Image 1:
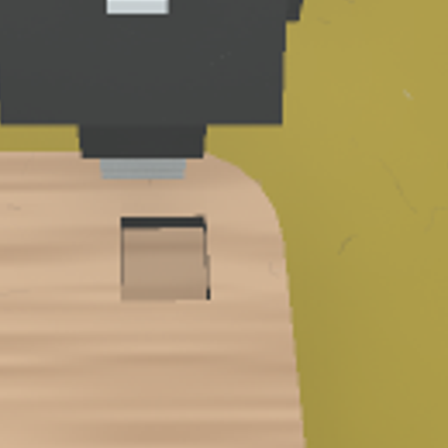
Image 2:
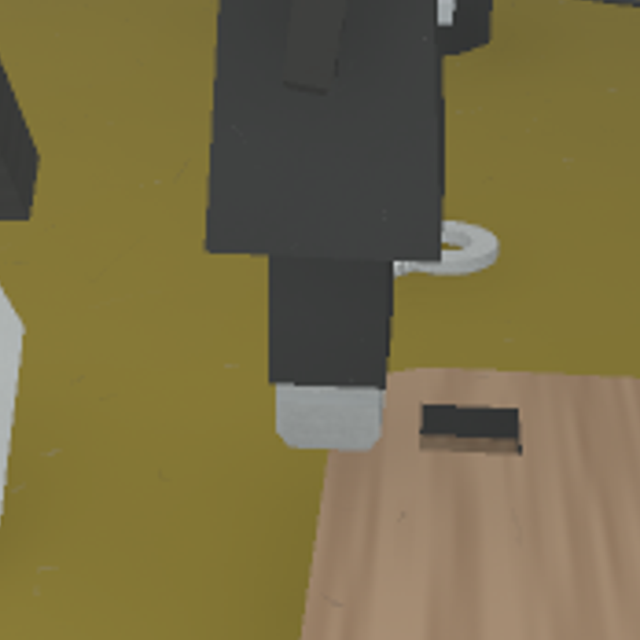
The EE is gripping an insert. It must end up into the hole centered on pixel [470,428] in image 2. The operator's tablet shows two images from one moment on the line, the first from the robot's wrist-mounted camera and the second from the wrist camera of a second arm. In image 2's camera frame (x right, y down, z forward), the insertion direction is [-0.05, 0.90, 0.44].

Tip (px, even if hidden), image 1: (143, 150)
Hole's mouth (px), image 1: (164, 257)
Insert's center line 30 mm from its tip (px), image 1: (141, 47)
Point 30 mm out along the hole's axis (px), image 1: (168, 171)
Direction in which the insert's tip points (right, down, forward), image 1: [0.02, 0.59, 0.81]
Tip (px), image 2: (332, 430)
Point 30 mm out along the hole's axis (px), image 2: (485, 217)
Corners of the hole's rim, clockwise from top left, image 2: (421, 403), (518, 408), (522, 455), (419, 449)
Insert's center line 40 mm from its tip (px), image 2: (335, 138)
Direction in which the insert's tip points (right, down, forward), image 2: [-0.04, 0.89, 0.45]
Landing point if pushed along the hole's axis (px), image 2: (332, 432)
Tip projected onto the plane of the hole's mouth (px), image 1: (143, 151)

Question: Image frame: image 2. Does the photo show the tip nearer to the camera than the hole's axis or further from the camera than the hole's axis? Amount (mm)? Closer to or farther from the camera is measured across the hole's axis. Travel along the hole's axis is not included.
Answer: Nearer, 3 mm

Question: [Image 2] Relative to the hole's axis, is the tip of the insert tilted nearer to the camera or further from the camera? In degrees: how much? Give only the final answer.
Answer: 0 deg

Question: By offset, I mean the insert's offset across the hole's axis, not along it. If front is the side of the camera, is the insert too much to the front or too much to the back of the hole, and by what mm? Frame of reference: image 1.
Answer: Too much to the back, 18 mm.

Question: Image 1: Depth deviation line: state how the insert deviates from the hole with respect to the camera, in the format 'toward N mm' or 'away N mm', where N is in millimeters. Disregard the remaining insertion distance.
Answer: away 18 mm
